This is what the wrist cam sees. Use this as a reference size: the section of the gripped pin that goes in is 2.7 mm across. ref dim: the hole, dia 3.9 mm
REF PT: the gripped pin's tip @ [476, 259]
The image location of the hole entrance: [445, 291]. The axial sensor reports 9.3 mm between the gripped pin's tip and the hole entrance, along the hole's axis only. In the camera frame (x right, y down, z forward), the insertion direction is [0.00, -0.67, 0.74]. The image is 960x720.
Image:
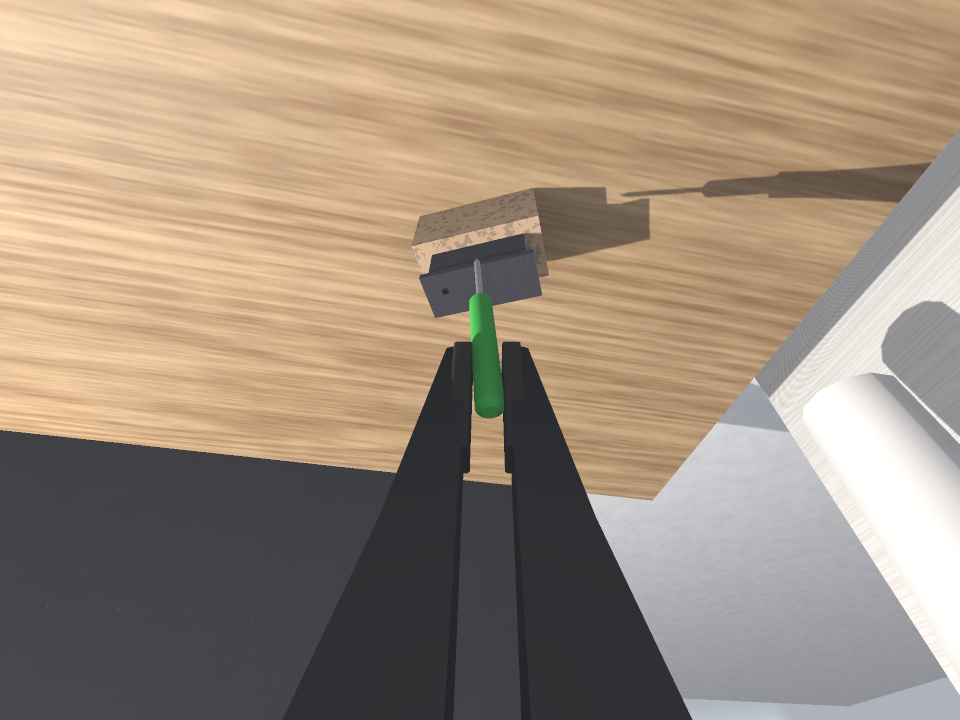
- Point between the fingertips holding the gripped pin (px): [487, 356]
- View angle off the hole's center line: 33°
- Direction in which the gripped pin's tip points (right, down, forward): [-0.06, -0.62, 0.78]
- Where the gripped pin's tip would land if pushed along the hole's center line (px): [477, 249]
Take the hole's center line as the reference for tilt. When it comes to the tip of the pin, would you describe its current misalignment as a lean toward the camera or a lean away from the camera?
Away
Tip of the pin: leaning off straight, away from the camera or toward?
Away
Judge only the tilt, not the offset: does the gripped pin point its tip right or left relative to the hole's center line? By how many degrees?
Left, 3°
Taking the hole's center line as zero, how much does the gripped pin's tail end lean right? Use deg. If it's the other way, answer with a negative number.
3
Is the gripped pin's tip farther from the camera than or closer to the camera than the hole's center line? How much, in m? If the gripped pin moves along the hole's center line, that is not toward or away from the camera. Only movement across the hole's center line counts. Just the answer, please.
Closer, 0.025 m
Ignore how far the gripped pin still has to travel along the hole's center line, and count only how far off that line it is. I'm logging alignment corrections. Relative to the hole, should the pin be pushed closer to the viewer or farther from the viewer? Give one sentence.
It should be pushed farther from the viewer.
